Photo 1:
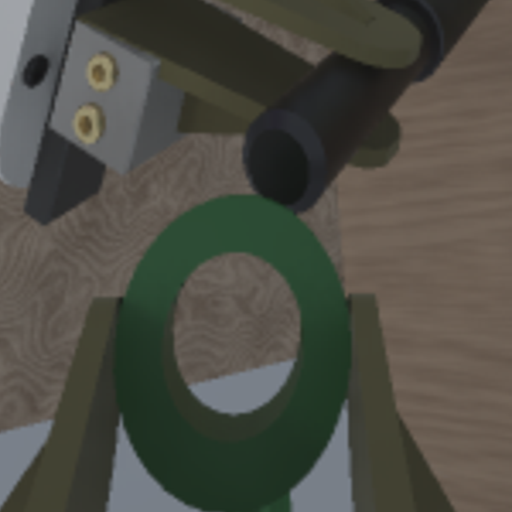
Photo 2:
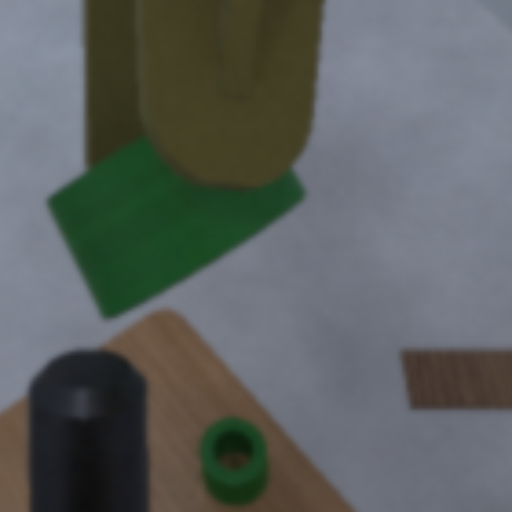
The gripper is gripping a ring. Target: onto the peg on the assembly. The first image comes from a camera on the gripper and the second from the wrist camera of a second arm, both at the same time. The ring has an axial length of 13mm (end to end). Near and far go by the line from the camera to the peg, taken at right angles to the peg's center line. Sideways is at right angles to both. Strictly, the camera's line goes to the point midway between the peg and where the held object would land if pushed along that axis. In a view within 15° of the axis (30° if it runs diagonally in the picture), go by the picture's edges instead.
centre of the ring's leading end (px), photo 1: [237, 326]
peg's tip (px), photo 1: [278, 166]
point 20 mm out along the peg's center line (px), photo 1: [199, 249]
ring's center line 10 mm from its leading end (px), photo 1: [234, 339]
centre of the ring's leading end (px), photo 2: [207, 255]
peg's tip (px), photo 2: [88, 368]
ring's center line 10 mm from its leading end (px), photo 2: [158, 164]
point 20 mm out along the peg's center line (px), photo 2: [86, 159]
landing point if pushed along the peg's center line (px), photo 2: [208, 354]
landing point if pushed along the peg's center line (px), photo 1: [272, 279]
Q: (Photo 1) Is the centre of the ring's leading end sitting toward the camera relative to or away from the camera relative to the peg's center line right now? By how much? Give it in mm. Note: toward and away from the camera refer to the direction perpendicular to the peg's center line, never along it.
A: away, 10 mm
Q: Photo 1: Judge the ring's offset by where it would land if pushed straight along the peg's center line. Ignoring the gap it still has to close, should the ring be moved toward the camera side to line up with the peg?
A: Yes
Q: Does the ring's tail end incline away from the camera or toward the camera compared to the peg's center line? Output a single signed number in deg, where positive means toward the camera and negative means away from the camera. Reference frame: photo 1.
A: 33
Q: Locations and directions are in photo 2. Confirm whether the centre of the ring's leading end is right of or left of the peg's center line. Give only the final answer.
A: right
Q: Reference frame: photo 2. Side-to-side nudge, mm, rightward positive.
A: -12 mm
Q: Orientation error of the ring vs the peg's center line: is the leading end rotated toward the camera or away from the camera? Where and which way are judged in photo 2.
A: toward
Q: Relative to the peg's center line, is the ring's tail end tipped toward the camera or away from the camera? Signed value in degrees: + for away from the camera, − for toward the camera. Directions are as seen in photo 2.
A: 17
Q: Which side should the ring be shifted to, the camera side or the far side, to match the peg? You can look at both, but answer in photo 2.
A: The camera side, 3 mm.
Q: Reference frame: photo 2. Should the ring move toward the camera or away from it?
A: toward
